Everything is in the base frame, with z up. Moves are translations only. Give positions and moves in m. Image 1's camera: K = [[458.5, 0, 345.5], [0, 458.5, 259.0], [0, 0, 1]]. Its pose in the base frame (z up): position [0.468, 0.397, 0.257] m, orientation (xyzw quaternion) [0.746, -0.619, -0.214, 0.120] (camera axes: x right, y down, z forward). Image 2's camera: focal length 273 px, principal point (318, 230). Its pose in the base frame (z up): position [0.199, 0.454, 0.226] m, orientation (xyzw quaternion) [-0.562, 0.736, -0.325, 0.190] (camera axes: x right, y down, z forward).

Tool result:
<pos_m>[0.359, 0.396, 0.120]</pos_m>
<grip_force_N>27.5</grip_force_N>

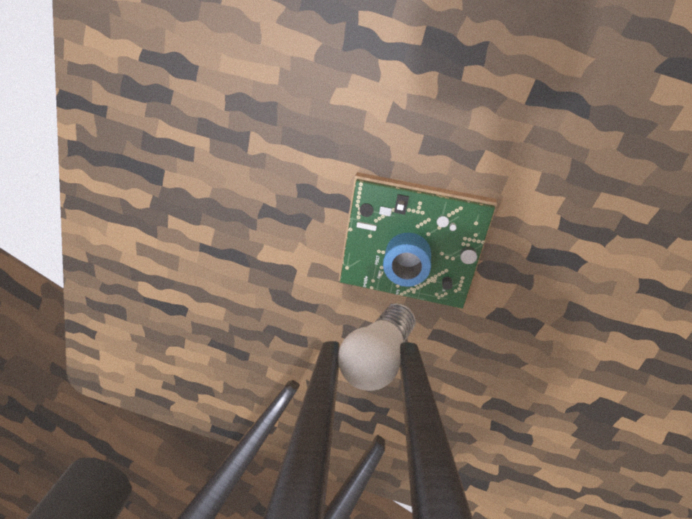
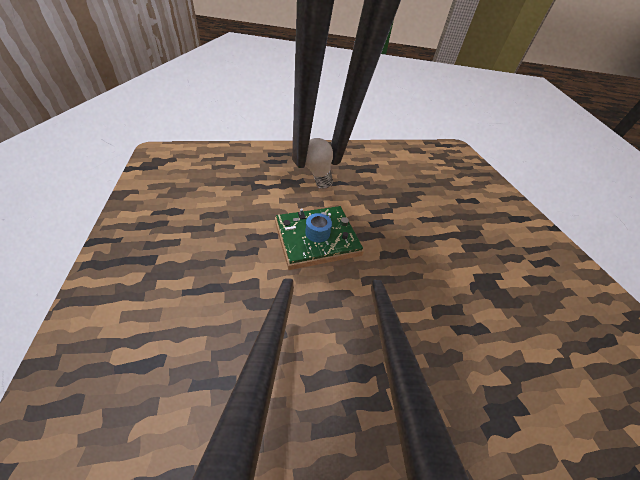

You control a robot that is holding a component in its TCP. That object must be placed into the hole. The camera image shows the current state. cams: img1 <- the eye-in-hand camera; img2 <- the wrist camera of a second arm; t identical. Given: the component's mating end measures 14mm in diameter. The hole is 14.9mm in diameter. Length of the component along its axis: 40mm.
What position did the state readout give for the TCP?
[0.359, 0.396, 0.120]
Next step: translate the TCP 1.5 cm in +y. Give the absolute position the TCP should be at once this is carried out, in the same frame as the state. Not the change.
[0.359, 0.411, 0.120]
